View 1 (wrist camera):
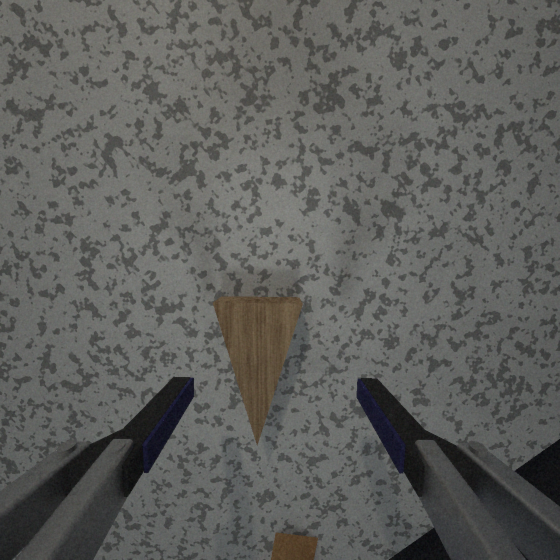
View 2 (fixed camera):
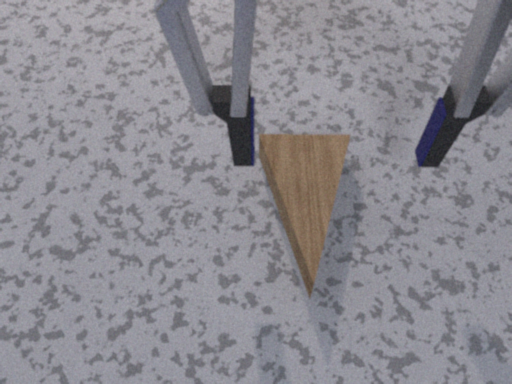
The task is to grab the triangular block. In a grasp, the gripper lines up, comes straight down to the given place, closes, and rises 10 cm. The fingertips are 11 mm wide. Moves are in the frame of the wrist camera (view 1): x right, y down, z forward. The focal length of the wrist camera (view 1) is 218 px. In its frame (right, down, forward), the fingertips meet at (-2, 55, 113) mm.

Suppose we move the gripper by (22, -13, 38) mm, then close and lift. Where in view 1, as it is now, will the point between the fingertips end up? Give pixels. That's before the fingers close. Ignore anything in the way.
(308, 341)

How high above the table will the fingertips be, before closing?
10 mm

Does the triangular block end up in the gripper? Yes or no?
No
